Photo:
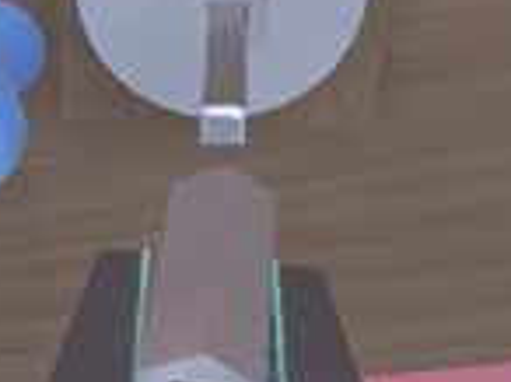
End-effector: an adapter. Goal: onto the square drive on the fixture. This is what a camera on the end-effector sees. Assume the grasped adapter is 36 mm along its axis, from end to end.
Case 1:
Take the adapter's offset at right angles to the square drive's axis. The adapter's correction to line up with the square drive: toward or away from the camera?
Toward
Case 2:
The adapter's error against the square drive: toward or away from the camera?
Away
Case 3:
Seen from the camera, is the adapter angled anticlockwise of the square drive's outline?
No
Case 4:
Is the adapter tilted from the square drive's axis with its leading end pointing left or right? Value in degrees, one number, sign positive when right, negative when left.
2.6
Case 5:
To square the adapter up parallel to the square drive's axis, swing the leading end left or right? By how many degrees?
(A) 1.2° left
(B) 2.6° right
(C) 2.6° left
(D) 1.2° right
C
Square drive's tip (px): [223, 129]
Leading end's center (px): [221, 211]
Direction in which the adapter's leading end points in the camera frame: [0.15, -0.59, 0.79]
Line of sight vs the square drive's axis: 31.2°
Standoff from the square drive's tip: 15.2 mm
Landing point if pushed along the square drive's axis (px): [223, 151]
